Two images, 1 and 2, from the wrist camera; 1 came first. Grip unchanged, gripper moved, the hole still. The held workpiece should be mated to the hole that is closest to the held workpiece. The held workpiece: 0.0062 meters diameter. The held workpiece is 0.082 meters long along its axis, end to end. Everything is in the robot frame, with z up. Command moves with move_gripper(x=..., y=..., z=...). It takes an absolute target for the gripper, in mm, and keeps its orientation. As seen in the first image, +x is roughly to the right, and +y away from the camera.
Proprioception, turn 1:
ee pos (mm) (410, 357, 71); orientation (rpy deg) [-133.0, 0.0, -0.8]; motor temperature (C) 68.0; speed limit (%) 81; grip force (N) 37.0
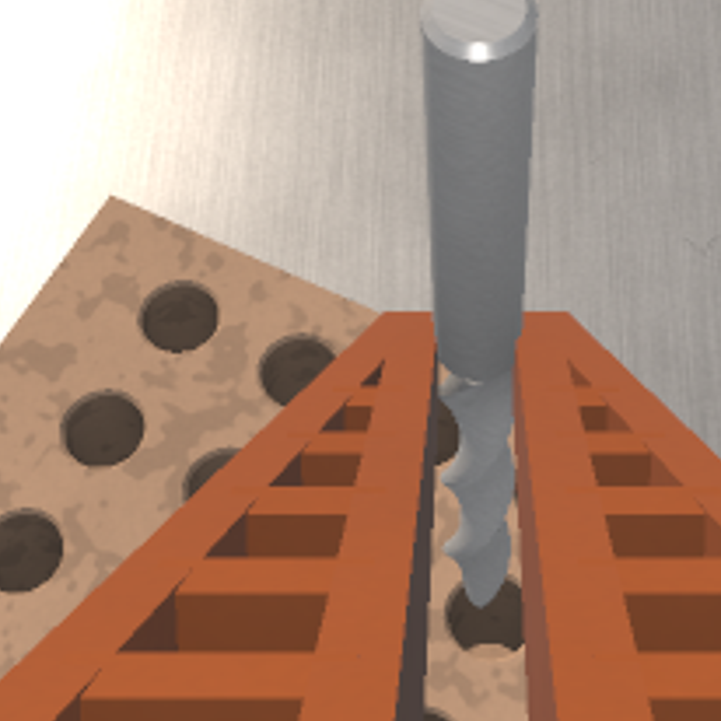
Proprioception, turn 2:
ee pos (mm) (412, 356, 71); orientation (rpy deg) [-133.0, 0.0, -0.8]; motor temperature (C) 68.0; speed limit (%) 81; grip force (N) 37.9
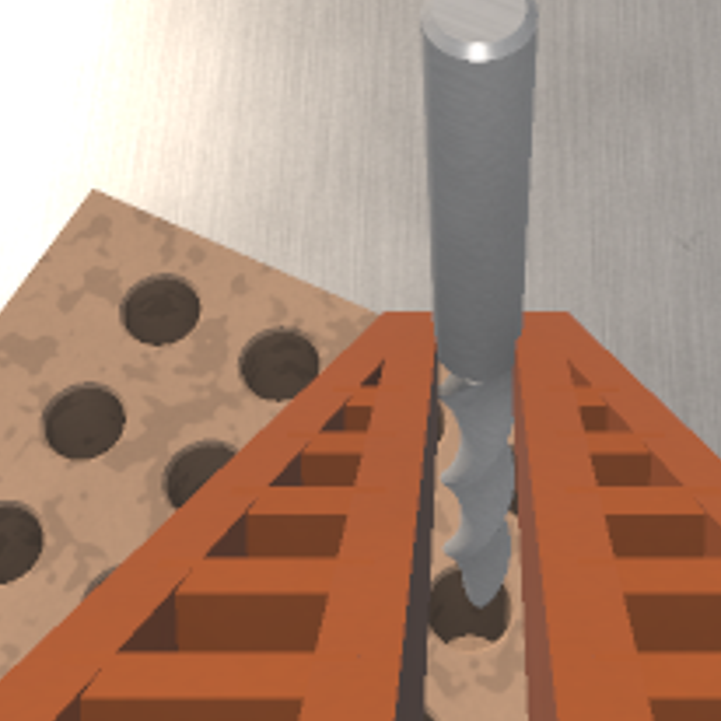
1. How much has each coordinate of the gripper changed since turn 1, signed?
(2, -1, 0)
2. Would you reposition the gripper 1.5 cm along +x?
move_gripper(x=427, y=356, z=71)
